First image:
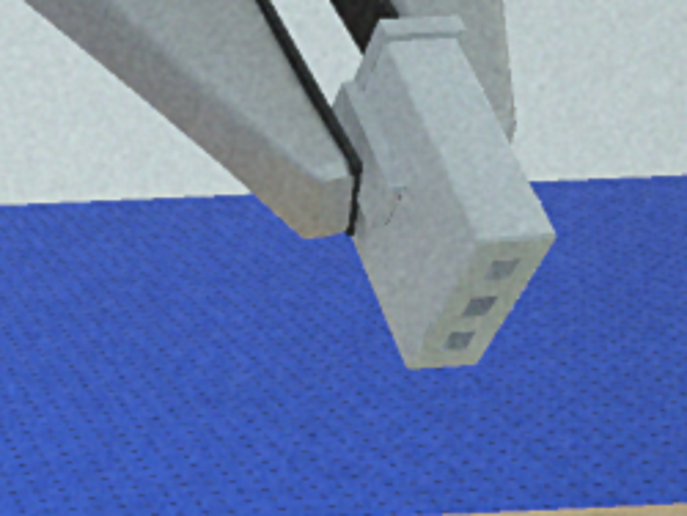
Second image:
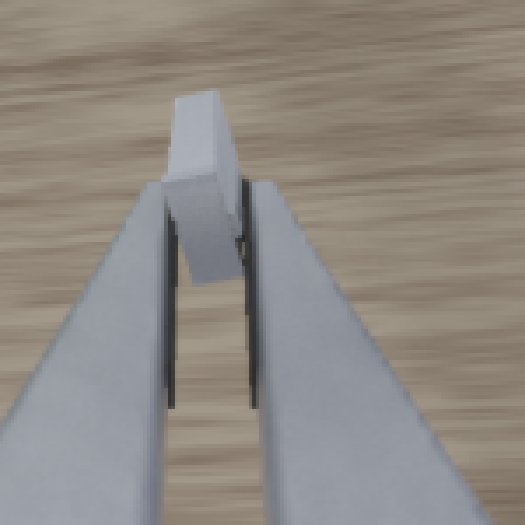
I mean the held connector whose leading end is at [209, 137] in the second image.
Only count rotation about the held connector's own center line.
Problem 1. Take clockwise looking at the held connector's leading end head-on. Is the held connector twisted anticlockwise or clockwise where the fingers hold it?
Clockwise

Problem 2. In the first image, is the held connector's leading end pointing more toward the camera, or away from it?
Toward

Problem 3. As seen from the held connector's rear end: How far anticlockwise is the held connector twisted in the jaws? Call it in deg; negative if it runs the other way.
14

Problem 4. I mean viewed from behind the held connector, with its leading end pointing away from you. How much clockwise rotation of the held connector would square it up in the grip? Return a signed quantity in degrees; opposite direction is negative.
14

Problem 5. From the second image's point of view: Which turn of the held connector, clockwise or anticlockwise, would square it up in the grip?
Clockwise
